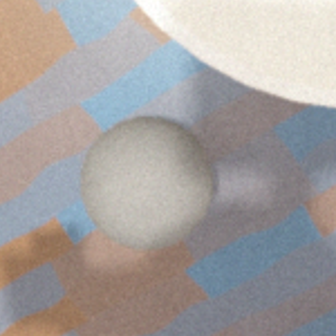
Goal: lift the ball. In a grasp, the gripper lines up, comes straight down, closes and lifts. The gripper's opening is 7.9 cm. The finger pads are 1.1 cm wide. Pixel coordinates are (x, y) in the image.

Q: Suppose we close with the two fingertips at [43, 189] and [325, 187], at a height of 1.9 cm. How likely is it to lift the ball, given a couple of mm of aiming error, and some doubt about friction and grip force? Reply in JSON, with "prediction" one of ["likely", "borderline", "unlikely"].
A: {"prediction": "likely"}
